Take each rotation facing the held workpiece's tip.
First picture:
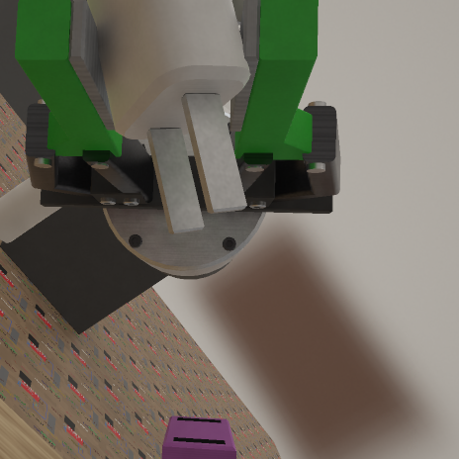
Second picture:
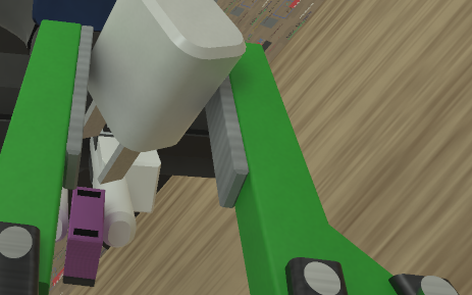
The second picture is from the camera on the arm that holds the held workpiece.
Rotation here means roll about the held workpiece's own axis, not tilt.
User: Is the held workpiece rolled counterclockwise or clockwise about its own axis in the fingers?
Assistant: clockwise
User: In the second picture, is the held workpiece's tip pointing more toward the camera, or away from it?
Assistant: away
